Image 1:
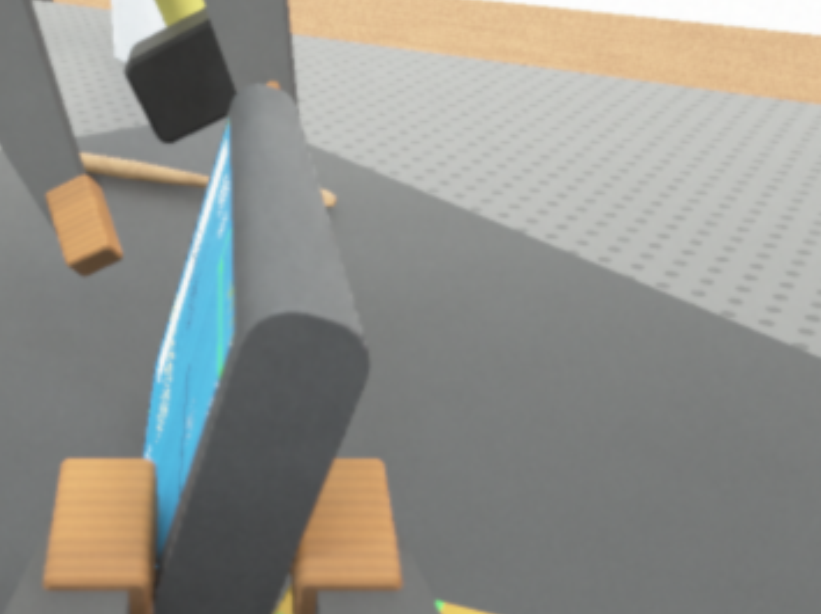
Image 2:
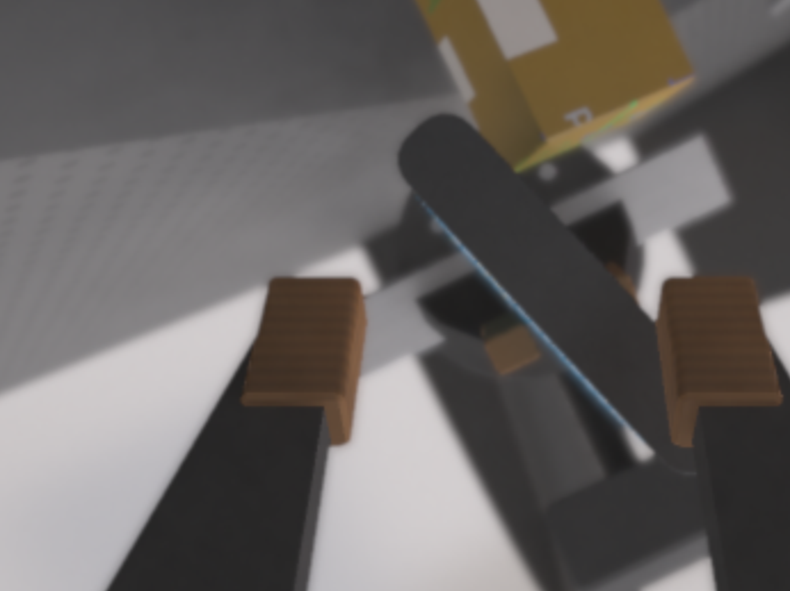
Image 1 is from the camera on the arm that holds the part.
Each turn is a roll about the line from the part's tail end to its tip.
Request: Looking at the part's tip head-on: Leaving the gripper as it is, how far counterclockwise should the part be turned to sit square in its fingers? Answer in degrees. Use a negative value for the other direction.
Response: -16.7
